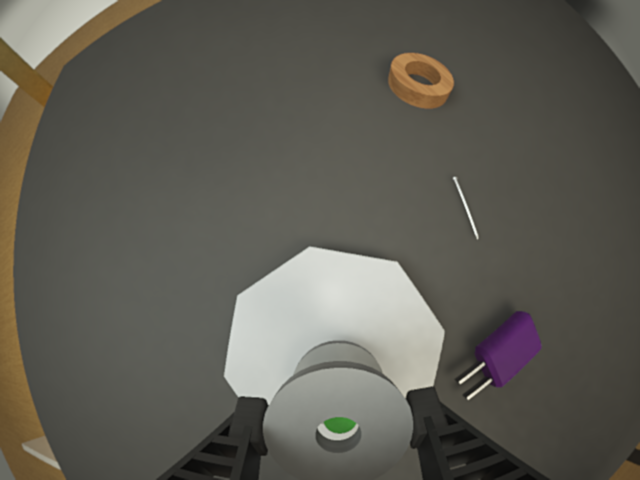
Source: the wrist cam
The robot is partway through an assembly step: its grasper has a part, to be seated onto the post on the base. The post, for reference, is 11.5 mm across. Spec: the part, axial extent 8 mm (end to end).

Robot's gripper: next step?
Shift the part 0.9 mm right and 2.4 mm away from the camera. Then guide it straight on.

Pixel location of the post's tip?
(340, 420)

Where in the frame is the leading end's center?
(337, 423)

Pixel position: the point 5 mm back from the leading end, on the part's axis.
(338, 430)

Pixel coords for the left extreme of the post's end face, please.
(323, 421)

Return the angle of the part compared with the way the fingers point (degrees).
35

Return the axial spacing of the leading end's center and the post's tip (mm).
6.8

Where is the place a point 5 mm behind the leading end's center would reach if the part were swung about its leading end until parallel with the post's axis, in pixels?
(338, 430)

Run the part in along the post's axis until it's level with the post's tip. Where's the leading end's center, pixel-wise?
(337, 414)
